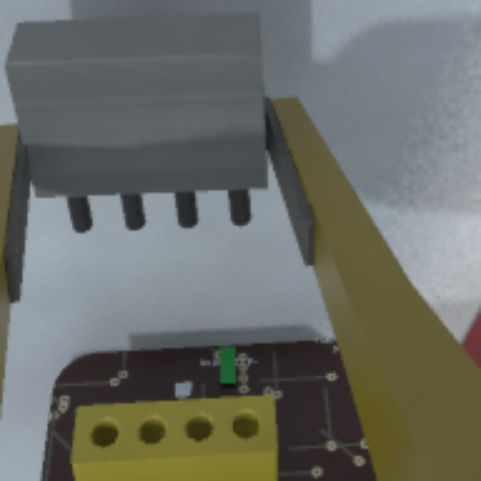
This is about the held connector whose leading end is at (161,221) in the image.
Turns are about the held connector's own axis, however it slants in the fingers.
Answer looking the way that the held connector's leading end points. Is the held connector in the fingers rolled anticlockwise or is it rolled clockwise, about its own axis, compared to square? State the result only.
Clockwise

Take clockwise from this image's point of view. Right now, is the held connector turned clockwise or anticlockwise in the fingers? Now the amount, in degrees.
Clockwise, 9 deg

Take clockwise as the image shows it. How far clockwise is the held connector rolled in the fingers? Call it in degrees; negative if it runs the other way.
9
